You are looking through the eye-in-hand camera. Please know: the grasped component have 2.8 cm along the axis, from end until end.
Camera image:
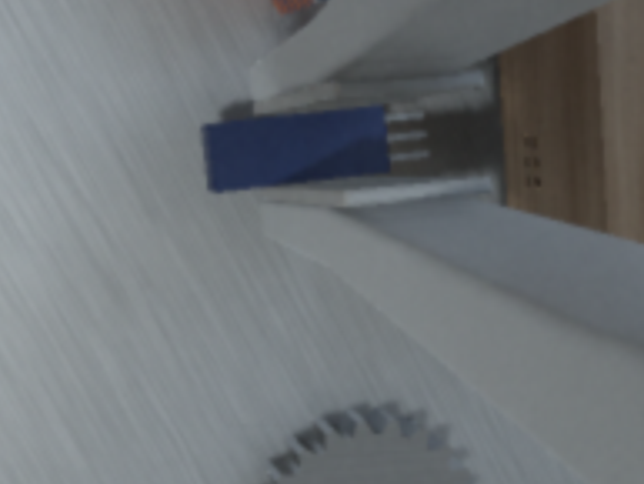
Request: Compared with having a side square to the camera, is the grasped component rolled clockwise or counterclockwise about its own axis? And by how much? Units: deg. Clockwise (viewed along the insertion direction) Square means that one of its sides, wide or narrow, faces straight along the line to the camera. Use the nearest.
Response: Can't tell exactly from this view: somewhere between 16° clockwise and 19° counterclockwise. A closer look or another angle would help.
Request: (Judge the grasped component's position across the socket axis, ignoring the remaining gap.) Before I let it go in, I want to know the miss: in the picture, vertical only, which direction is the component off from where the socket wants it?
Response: Up
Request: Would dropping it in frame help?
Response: Yes
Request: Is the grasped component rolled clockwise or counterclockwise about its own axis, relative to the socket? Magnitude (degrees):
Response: Hard to tell from this view: somewhere between 4° clockwise and 31° counterclockwise. A closer look or another angle would help.
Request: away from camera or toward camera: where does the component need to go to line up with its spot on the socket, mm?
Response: toward camera, 7 mm
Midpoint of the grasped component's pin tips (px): x=421, y=134
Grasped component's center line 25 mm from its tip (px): x=233, y=155
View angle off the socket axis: 64°
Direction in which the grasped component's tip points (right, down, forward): [0.97, -0.11, 0.21]
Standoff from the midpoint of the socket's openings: 12 mm
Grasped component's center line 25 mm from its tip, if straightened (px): x=233, y=150
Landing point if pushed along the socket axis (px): x=505, y=127
